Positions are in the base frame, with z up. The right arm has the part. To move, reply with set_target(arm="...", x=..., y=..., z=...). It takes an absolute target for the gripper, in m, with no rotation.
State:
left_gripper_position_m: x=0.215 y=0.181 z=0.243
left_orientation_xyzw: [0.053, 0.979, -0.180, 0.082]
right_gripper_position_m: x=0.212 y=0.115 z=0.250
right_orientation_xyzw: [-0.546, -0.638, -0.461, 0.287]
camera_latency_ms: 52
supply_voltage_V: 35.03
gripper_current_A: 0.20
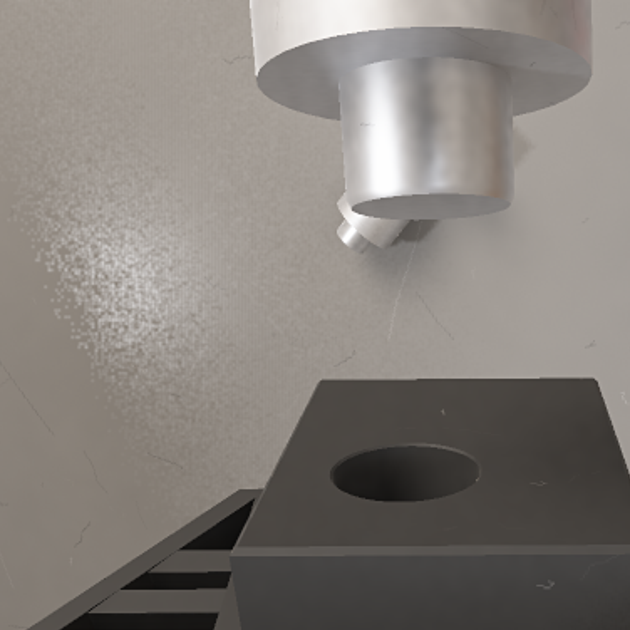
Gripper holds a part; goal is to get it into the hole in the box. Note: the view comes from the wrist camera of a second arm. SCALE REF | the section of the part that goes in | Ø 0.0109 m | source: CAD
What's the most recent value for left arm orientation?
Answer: [0.053, 0.979, -0.180, 0.082]
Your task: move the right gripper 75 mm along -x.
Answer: set_target(arm="right", x=0.137, y=0.115, z=0.250)
